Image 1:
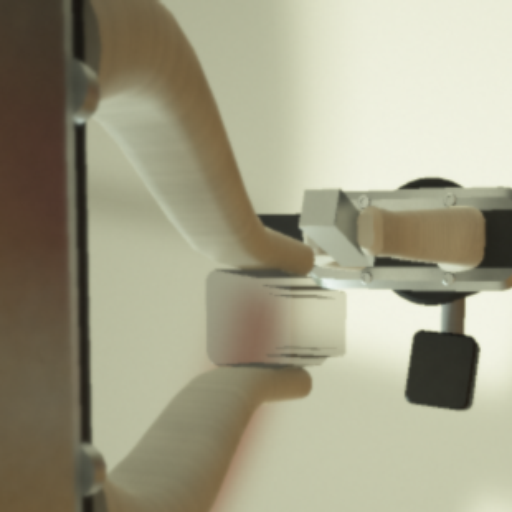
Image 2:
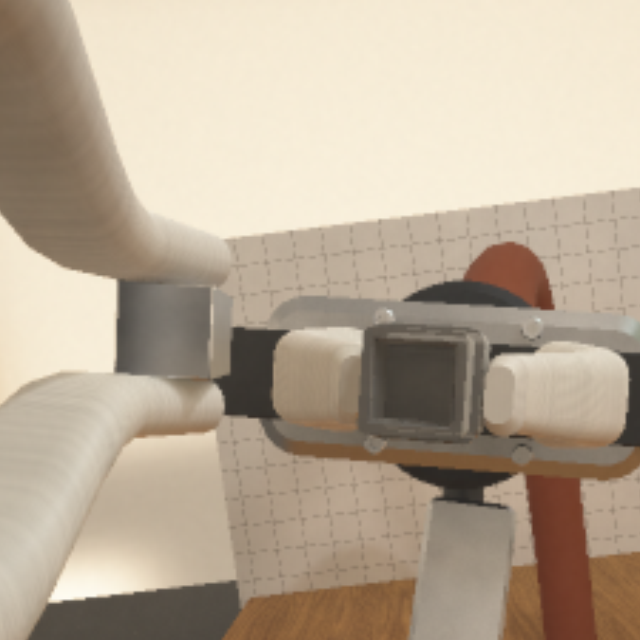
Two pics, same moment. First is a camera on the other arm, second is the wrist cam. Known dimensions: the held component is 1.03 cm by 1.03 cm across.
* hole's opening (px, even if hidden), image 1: (316, 323)
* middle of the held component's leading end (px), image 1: (319, 207)
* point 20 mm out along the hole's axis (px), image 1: (351, 325)
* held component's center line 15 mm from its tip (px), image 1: (344, 234)
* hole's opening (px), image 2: (412, 383)
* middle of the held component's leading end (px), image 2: (193, 333)
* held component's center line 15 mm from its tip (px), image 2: (178, 331)
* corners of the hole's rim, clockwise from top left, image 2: (375, 340), (455, 345), (449, 426), (369, 420)
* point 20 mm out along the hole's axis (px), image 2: (388, 383)
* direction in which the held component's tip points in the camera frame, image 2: [-0.12, -0.11, 0.99]
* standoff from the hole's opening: 9.9 mm
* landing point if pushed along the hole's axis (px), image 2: (219, 337)
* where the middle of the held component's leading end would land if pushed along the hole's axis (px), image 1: (299, 196)

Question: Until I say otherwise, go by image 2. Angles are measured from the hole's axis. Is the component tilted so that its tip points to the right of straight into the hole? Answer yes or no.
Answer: no

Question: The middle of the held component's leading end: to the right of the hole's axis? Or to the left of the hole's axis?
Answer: left

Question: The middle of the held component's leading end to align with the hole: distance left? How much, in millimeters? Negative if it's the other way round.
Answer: -29.0

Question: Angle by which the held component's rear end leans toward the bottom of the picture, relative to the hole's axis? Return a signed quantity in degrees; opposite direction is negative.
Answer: 2

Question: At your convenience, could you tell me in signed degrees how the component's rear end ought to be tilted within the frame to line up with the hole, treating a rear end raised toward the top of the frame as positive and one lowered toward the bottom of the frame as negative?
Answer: +2°

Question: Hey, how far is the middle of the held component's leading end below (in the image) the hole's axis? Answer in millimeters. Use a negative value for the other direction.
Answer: -6.8

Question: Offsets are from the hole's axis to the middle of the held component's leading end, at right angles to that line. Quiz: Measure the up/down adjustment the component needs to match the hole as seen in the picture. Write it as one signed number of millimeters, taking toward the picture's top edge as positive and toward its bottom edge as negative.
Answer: -6.8 mm

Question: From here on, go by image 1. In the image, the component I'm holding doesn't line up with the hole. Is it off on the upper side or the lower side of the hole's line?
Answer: upper

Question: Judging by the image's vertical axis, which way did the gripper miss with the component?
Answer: Up
